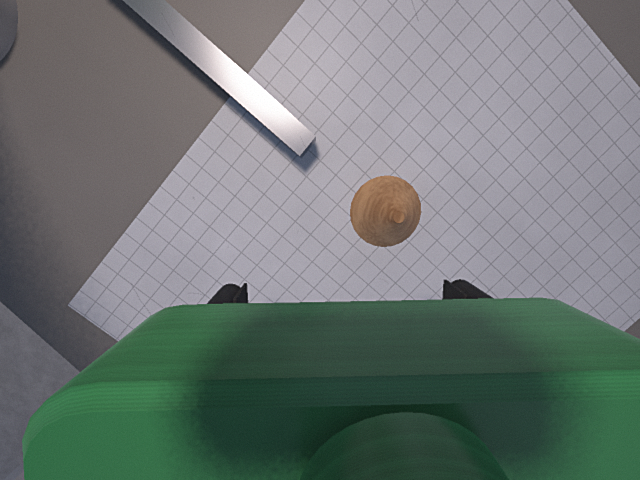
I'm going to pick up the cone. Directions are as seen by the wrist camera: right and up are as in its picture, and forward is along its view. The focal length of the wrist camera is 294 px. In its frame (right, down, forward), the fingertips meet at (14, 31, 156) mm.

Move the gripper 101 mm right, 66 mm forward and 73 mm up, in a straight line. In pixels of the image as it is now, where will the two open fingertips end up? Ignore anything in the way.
(403, 186) and (538, 184)

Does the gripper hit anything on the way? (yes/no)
yes
